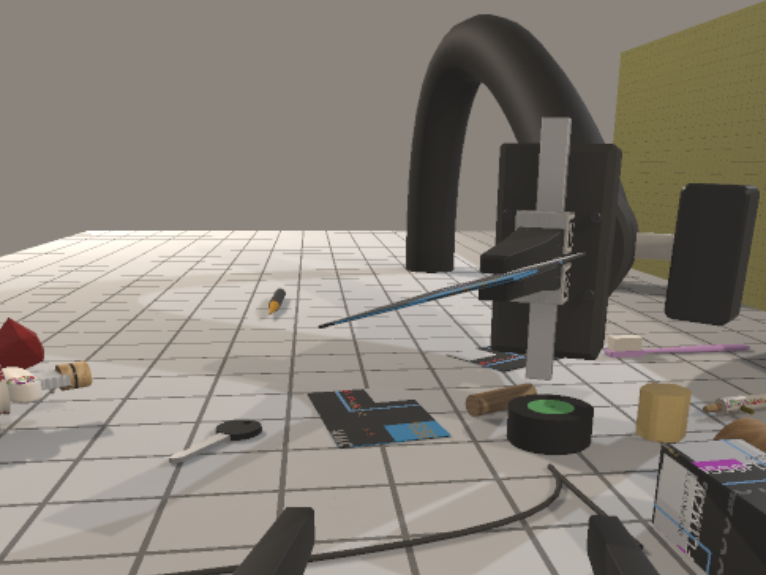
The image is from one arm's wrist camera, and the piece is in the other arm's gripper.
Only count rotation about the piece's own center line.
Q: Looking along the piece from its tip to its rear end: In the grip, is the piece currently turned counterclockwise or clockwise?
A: counterclockwise
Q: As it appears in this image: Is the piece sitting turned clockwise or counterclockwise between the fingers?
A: counterclockwise
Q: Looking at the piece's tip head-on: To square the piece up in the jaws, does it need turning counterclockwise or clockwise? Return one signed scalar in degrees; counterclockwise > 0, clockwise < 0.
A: -17.2
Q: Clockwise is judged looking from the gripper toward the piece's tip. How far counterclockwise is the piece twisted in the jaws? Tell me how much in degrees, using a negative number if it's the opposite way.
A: -17.2
